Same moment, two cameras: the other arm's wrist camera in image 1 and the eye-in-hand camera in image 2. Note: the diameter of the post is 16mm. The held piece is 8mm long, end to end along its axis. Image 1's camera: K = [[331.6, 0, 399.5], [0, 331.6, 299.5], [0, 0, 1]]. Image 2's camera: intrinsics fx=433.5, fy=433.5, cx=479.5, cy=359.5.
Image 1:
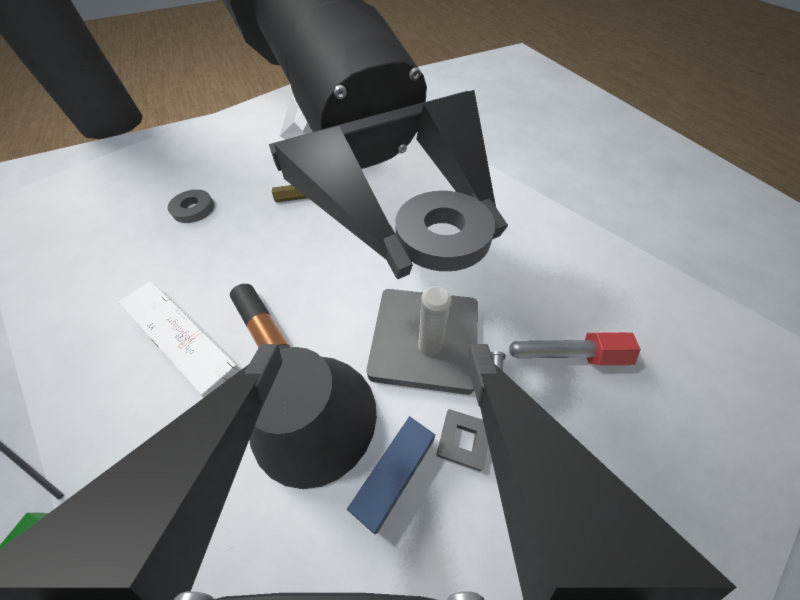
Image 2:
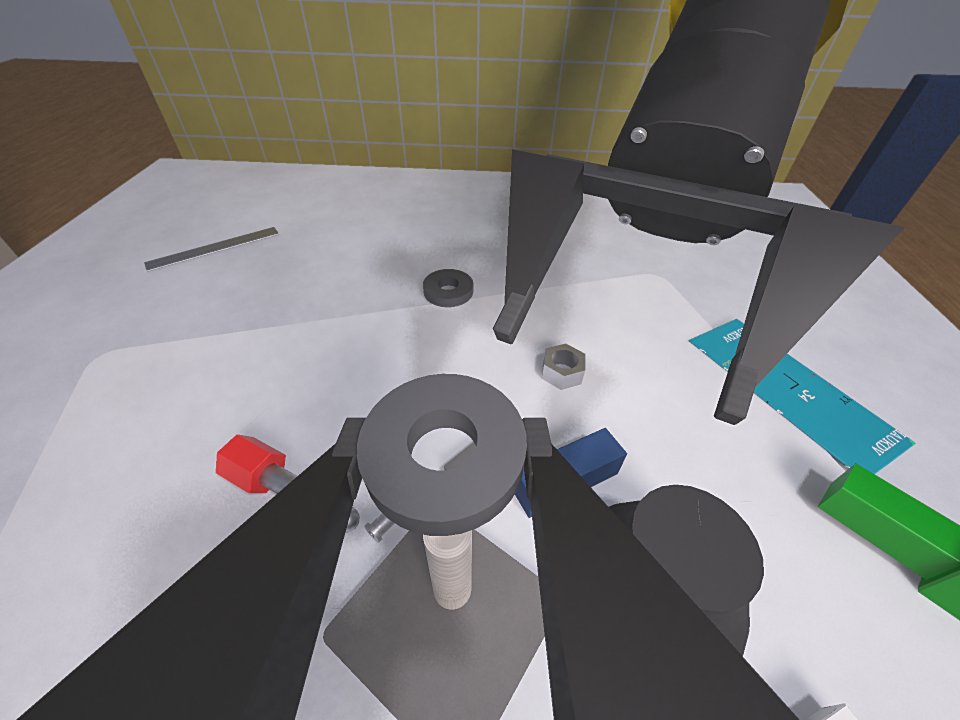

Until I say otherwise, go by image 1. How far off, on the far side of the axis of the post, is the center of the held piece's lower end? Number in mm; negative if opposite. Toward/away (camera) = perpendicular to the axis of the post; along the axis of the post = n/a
-0.6
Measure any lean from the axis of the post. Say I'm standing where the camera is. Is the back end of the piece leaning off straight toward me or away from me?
Away
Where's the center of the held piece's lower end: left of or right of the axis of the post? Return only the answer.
Left
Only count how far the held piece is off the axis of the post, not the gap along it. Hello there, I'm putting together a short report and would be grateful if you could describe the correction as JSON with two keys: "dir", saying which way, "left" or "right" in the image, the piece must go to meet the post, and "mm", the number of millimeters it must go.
{"dir": "right", "mm": 0.7}
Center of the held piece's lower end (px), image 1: (443, 236)
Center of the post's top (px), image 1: (436, 296)
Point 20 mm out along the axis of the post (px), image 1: (439, 272)
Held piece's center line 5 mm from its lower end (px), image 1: (444, 227)
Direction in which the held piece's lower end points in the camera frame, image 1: [0.02, 0.59, 0.81]
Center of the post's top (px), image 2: (447, 530)
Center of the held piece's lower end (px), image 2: (444, 456)
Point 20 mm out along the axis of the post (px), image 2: (444, 502)
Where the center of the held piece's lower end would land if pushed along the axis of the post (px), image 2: (450, 530)
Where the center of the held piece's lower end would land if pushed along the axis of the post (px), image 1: (435, 296)
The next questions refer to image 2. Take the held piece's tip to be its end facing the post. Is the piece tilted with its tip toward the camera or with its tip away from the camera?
It's tilted 2° with its tip away from the camera.
